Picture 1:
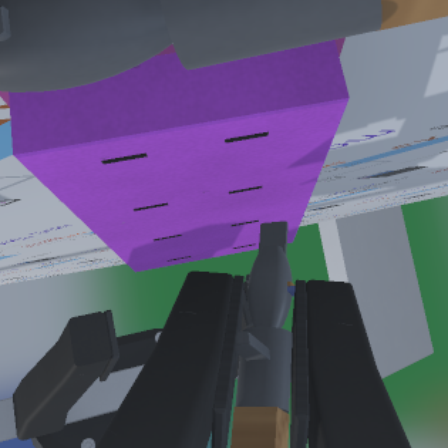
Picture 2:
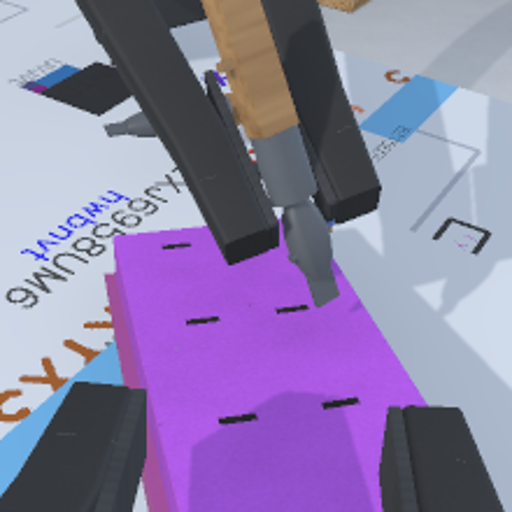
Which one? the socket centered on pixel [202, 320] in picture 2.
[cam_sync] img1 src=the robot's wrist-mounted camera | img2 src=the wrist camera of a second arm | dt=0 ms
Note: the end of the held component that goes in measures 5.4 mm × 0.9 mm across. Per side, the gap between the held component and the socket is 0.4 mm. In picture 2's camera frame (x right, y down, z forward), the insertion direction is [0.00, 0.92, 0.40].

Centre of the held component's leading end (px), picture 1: x=274, y=222
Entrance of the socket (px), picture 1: x=150, y=207
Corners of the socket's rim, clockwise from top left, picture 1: x=133, y=209, x=167, y=203, x=167, y=205, x=134, y=211
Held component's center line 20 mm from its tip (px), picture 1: x=267, y=326
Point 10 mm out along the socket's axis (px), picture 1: x=158, y=261
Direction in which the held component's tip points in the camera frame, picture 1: [0.07, -0.83, 0.56]
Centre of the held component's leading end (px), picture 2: x=328, y=301
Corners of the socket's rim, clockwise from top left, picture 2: x=186, y=320, x=217, y=316, x=219, y=320, x=187, y=324
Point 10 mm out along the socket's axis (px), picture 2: x=201, y=275
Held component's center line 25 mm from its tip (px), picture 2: x=288, y=177
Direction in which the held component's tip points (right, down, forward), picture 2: [0.30, 0.92, 0.23]
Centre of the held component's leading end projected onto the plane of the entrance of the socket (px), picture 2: x=326, y=326
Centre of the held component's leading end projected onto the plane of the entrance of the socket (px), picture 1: x=268, y=195

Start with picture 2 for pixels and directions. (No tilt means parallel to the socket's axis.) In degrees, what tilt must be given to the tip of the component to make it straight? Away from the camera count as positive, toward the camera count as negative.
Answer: +9°

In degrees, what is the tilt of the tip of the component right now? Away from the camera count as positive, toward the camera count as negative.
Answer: -9°

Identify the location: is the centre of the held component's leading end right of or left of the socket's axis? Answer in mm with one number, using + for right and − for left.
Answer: +23.5

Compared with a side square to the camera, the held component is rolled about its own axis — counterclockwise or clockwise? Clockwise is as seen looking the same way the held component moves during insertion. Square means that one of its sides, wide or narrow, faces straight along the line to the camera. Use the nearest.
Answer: Counterclockwise

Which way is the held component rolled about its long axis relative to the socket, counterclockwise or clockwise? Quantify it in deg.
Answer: Unclear from this view: somewhere between 4 degrees clockwise and 32 degrees counterclockwise. A closer look or another angle would help.

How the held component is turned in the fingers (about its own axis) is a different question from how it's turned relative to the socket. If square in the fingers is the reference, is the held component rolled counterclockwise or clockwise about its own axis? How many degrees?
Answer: Hard to tell from this view: somewhere between 9 degrees counterclockwise and 45 degrees counterclockwise. I'd look again from closer, or from another side.

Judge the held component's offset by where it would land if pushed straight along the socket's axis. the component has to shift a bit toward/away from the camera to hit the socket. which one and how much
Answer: away, 1.9 mm

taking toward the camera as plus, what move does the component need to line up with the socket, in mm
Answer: -1.9 mm

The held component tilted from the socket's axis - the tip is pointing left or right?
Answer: Right

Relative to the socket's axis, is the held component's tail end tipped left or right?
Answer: Left
